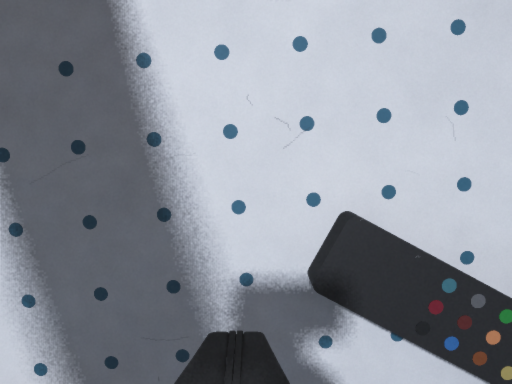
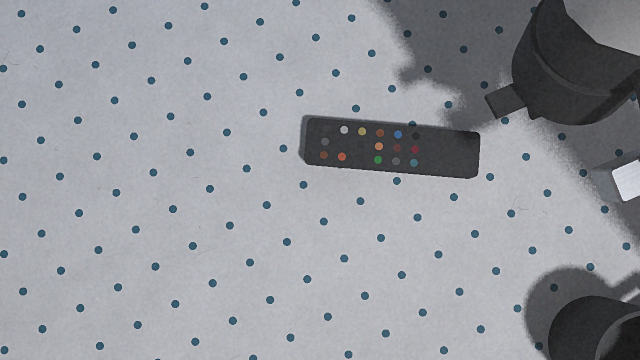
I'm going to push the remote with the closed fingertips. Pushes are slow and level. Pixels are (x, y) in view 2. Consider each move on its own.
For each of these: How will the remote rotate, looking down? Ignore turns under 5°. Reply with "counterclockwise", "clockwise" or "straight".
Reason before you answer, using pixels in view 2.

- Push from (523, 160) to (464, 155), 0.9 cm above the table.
Center of mass: (391, 148)
The line of the push goes through the center of mass.
That leaves almost no lever to turn it.
Answer: straight

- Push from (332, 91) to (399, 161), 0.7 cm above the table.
Center of mass: (391, 148)
Looking along the push, its line passes 0.3 cm right of the center of mass.
The fingertip meets that side 48° from head-on, so it slides along it, and the force ends up right of the center of mass.
That turns it counterclockwise.
Answer: counterclockwise

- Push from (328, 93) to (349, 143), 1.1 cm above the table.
Center of mass: (391, 148)
Looking along the push, its line passes 3.4 cm right of the center of mass.
Pushing on the right turns it counterclockwise.
Answer: counterclockwise

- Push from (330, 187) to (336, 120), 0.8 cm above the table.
Center of mass: (391, 148)
Looking along the push, its line passes 5.2 cm left of the center of mass.
Pushing on the left turns it clockwise.
Answer: clockwise

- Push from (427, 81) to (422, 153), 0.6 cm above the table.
Center of mass: (391, 148)
Looking along the push, its line passes 2.9 cm left of the center of mass.
Pushing on the left turns it clockwise.
Answer: clockwise

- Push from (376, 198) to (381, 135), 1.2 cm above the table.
Center of mass: (391, 148)
Looking along the push, its line passes 1.0 cm left of the center of mass.
Pushing on the left turns it clockwise.
Answer: clockwise
